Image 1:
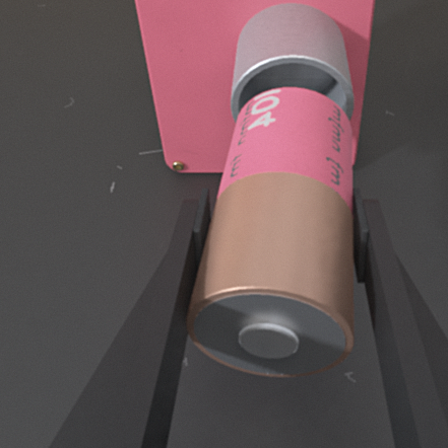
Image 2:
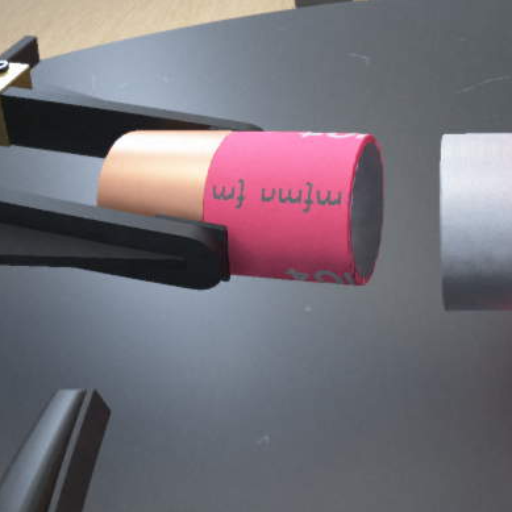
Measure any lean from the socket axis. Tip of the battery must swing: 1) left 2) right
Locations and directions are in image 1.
1

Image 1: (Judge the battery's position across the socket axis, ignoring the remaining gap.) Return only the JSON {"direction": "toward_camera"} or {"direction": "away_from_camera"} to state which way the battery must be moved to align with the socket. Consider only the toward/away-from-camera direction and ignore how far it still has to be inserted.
{"direction": "away_from_camera"}

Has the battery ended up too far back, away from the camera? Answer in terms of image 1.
No
